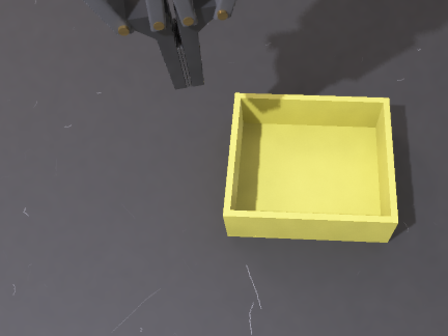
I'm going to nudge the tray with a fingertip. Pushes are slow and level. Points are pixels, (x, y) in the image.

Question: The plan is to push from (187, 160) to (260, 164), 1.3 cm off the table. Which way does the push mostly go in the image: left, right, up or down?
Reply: right

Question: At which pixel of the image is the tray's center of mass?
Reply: (309, 169)

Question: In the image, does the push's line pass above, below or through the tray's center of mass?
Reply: Through it

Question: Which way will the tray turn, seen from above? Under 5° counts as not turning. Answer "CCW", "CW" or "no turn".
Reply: no turn
